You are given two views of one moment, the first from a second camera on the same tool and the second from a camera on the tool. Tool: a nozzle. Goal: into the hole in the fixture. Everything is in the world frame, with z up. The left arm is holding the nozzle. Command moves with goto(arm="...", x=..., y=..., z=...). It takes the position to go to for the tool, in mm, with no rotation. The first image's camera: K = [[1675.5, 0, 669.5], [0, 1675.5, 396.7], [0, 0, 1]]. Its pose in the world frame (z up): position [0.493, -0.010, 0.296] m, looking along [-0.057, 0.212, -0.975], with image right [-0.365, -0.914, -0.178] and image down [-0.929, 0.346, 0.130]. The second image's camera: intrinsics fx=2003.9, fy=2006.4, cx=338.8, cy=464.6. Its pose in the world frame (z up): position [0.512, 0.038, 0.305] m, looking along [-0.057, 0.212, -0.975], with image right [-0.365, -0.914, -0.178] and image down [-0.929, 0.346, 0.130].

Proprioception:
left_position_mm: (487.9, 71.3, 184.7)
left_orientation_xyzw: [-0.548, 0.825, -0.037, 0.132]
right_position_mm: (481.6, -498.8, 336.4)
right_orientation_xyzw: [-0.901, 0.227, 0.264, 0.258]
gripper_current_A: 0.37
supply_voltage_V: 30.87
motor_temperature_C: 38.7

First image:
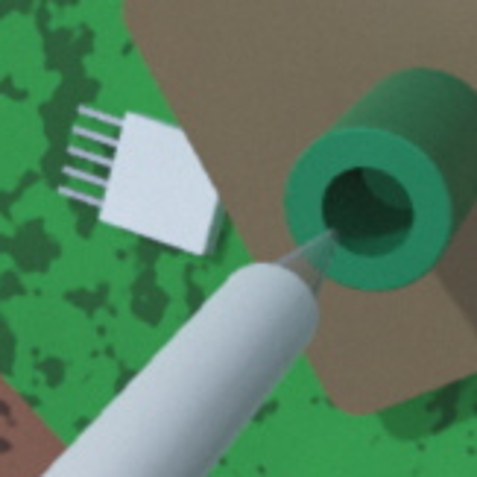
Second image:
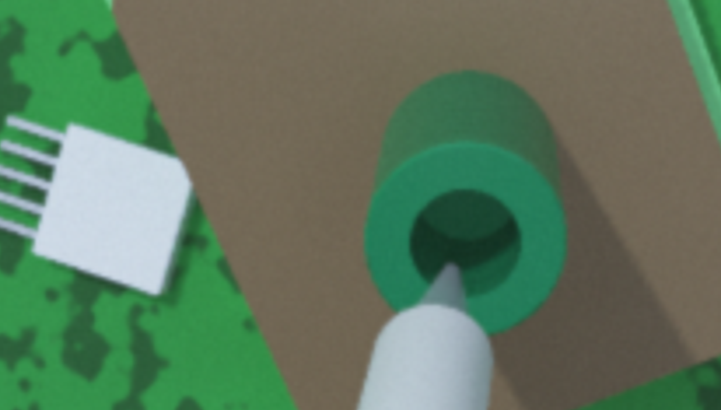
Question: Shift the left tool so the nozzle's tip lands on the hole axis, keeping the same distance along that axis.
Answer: goto(arm="left", x=486.9, y=70.4, z=184.4)
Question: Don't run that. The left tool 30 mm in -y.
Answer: goto(arm="left", x=487.9, y=41.3, z=184.7)
